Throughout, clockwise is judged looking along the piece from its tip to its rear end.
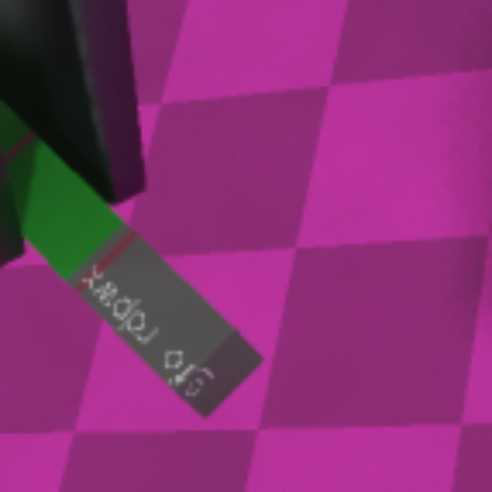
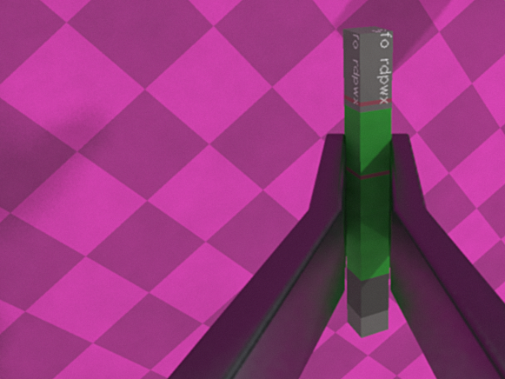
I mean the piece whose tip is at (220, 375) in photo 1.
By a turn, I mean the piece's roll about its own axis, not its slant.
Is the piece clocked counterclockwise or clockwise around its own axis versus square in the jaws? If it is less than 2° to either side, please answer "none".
Counterclockwise
